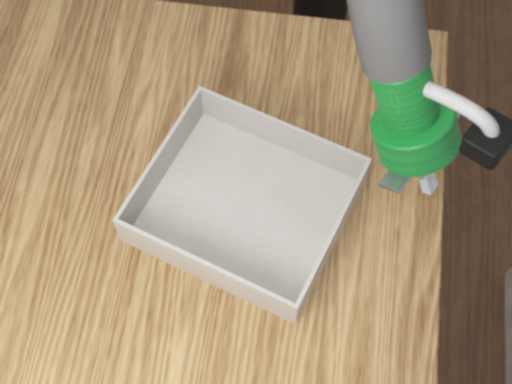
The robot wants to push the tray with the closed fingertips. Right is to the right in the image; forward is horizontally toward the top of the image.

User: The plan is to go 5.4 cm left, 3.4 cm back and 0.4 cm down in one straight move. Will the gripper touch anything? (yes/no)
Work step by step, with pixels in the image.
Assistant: Path of the gripper's tip: [430, 188] to [379, 219]
Height above the table: 4.7 cm to 4.3 cm
Nothing is in the way.
Answer: no
